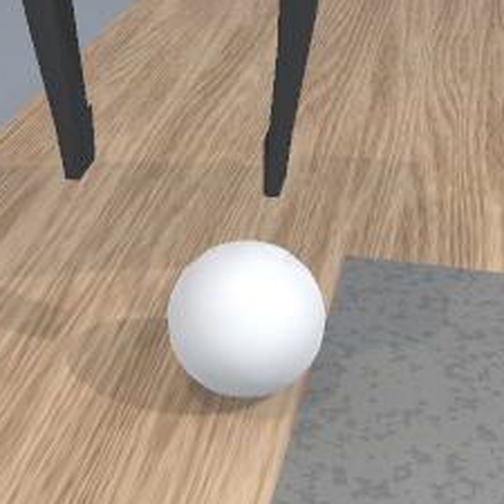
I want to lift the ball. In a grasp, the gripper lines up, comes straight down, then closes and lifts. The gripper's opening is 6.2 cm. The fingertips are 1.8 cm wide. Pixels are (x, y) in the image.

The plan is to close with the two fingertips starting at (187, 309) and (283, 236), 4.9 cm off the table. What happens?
It slips out of the fingers as they lift.
